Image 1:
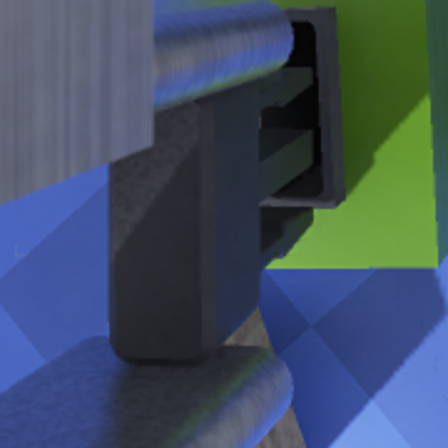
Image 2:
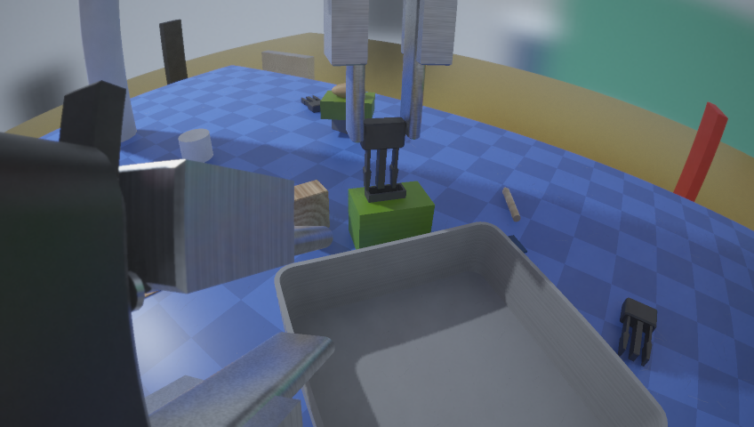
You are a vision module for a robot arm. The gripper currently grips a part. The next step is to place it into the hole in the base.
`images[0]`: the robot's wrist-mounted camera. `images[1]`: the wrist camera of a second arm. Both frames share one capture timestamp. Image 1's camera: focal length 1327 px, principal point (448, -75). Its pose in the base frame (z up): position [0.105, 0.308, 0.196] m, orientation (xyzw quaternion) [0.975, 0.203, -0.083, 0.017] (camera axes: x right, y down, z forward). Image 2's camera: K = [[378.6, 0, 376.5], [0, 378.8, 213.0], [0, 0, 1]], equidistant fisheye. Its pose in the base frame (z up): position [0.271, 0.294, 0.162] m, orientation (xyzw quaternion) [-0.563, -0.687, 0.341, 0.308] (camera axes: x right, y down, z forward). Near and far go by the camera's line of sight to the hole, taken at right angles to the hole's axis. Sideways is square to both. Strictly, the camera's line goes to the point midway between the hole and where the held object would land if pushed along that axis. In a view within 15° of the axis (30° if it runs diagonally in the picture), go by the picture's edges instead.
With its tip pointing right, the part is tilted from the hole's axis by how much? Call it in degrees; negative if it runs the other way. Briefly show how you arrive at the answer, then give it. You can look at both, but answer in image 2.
Tip at (379, 186)
30 mm back along its center line: (382, 143)
If it were straight, that would be at (381, 142)
The difference has a component of 0.6 px right
At about 1.73 px/mm, that's 0.6 / 1.73 = 0.3 mm
Its tail end leans asin(0.3 / 30) = 1° that way, so its tip points left
Answer: -1

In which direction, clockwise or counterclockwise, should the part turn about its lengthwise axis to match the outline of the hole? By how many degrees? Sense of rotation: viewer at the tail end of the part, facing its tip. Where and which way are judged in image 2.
Counterclockwise, 3°

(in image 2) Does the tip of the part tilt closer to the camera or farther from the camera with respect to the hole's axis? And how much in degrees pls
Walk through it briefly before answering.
Tip at (379, 186)
30 mm back along its center line: (382, 143)
If it were straight, that would be at (381, 142)
The difference has a component of 0.8 px closer to the camera
At about 0.72 px/mm, that's 0.8 / 0.72 = 1.1 mm
Its tail end leans asin(1.1 / 30) = 2° that way, so its tip points farther from the camera
Answer: Farther, 2°

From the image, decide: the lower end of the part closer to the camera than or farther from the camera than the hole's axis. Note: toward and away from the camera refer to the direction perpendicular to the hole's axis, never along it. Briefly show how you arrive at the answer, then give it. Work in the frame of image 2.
Image 2: tip at (379, 186), hole at (385, 189)
Image 1: tip at (285, 145), hole at (289, 109)
Let g be the gap along the axis, d the offset away from image 2's camera, and s the offset to the right in image 2
s ≈ -3.8 mm
In image 2 it looks 1.4 mm out along the axis: 0.85 g + 0.52 d = 1.4
In image 1 it looks 3.7 mm across the axis (down is positive): -0.66 d - 0.75 s = 3.7
Solving: g = 2.4 mm, d = -1.3 mm
Answer: Closer

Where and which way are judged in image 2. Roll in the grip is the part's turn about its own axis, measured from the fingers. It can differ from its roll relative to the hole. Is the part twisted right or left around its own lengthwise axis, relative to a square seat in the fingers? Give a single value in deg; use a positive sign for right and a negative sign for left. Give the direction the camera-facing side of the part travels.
0

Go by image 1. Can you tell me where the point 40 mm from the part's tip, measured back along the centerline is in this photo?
(173, 217)

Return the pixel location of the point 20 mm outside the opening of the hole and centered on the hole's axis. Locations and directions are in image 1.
(236, 135)

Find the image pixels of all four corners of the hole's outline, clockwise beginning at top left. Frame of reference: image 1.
(255, 22), (315, 20), (324, 197), (264, 198)

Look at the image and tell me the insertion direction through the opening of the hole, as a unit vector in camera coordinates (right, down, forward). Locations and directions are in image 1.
[0.17, 0.00, 0.99]

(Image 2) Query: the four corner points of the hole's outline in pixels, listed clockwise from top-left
(367, 187), (399, 184), (403, 190), (370, 194)

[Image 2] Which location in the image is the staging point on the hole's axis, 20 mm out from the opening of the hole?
(387, 160)

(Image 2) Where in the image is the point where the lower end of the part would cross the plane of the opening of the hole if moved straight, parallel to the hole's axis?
(379, 189)

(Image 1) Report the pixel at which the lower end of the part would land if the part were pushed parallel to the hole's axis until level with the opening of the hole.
(291, 142)
